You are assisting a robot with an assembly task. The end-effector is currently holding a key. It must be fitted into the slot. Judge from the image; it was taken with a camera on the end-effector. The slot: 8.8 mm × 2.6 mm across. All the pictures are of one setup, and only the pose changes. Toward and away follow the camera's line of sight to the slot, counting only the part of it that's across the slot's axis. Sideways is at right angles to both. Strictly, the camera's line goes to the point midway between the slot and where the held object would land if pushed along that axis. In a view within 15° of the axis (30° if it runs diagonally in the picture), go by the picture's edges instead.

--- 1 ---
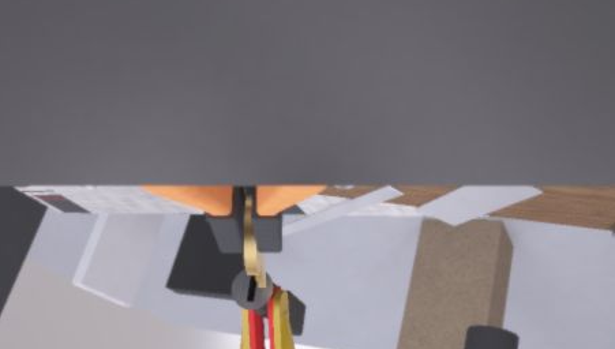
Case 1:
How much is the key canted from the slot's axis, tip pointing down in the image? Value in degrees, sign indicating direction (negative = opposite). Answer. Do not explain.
3

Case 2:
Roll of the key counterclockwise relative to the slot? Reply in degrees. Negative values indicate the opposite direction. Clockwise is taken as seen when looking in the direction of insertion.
8

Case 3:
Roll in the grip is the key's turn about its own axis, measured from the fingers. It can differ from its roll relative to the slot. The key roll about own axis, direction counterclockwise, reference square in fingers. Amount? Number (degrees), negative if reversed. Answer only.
0

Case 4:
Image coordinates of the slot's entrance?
(252, 288)

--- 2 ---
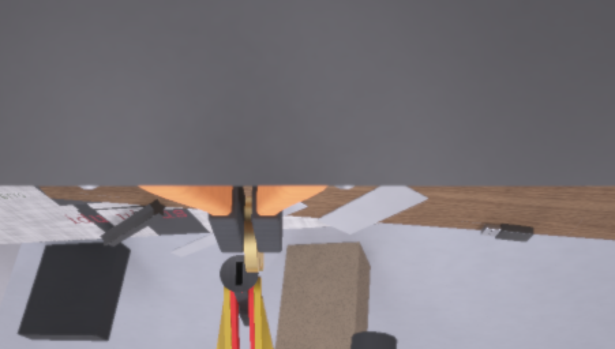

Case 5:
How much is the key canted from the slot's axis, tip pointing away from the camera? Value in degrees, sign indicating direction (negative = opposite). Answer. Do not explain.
7

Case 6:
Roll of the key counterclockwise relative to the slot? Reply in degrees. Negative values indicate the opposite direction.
0

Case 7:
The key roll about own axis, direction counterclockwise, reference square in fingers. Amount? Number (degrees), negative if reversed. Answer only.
0

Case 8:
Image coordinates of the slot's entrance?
(239, 273)

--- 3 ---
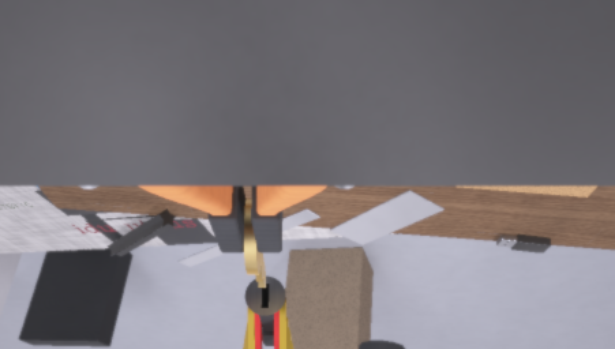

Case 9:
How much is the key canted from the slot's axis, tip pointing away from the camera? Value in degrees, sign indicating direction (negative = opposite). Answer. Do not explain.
0

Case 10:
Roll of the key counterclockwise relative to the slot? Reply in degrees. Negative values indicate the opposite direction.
0

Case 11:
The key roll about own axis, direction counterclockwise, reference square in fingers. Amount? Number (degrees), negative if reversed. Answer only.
0

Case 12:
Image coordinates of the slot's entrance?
(265, 295)

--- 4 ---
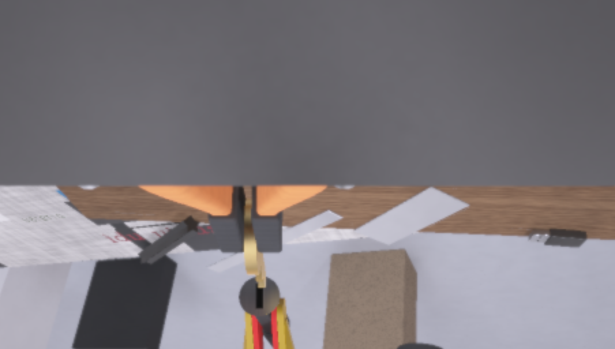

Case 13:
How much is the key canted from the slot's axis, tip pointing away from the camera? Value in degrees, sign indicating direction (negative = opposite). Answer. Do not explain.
3

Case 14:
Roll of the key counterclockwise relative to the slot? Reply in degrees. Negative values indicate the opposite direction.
0

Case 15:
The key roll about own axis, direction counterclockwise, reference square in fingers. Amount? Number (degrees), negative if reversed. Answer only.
0

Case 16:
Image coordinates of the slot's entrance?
(259, 295)

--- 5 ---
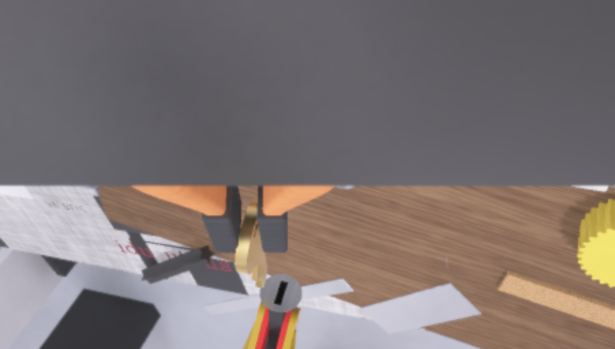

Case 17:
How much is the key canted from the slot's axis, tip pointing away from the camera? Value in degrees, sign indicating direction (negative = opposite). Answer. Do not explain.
11

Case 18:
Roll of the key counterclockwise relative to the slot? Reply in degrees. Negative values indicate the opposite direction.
1

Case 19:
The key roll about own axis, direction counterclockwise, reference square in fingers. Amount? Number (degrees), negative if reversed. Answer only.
-14

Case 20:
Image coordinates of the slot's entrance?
(280, 292)

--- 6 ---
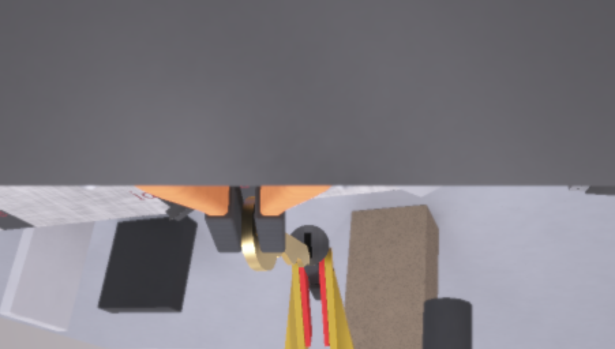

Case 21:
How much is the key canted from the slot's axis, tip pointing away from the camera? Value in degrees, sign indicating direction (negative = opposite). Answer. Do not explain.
2

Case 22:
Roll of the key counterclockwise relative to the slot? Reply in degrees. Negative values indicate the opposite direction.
0

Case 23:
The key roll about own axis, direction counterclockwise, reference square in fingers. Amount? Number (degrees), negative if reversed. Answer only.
1

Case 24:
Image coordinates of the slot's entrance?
(308, 245)

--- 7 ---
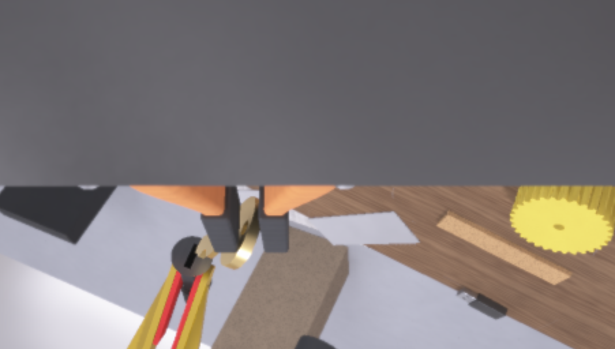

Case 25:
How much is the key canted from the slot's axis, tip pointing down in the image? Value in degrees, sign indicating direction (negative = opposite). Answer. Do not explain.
-8

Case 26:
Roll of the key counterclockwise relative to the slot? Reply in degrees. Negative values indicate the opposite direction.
4

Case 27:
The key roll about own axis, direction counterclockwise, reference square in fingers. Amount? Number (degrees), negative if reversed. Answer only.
-19

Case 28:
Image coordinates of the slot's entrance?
(192, 256)

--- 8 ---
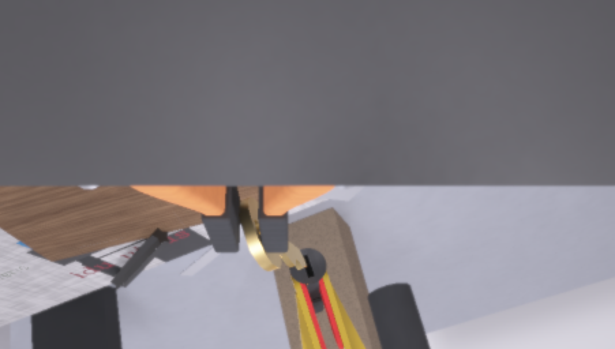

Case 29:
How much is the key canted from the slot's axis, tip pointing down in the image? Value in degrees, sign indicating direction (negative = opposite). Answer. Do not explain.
-5

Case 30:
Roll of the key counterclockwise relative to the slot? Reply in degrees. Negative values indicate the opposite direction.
-1

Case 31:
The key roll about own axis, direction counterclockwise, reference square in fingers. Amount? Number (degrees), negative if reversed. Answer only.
18

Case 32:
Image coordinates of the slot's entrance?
(307, 266)
